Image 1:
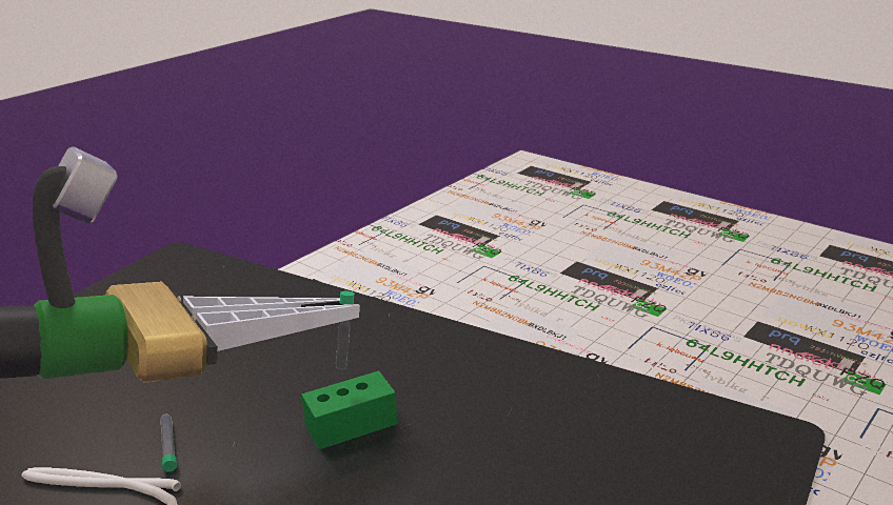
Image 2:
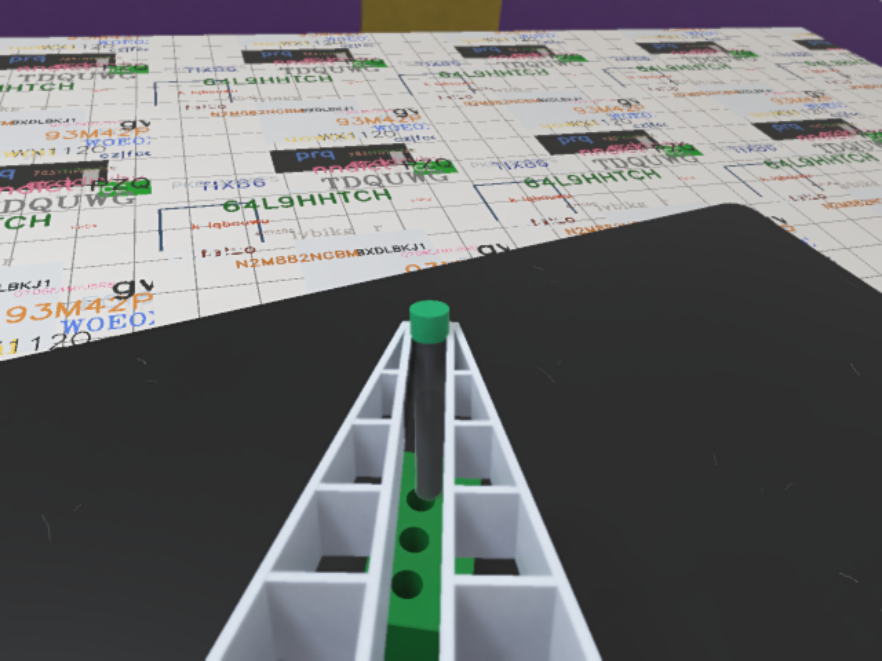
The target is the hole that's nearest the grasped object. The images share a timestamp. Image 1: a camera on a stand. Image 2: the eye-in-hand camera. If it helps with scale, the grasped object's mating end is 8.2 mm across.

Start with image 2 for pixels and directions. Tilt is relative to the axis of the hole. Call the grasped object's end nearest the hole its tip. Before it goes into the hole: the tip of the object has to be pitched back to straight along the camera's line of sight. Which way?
Away from the lens

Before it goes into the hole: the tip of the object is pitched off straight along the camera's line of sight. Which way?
Toward the lens

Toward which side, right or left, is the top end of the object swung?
left

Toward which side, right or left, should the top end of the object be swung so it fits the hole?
right

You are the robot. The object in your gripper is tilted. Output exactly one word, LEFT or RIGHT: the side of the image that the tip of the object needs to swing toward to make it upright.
LEFT

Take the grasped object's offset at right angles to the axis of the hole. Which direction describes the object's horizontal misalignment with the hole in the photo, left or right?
Right
